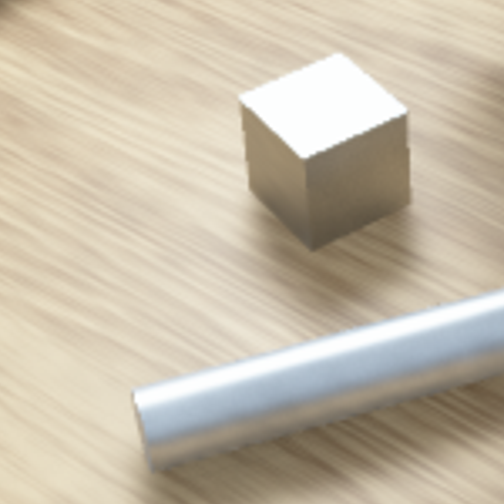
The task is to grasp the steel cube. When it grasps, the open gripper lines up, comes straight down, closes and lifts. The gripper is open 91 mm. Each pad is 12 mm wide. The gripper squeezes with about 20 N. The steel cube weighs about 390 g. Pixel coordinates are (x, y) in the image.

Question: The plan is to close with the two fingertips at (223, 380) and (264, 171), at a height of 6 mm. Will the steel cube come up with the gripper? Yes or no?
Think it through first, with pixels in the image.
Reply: Way in: a finger hits the steel cube at (251, 91).
Answer: No
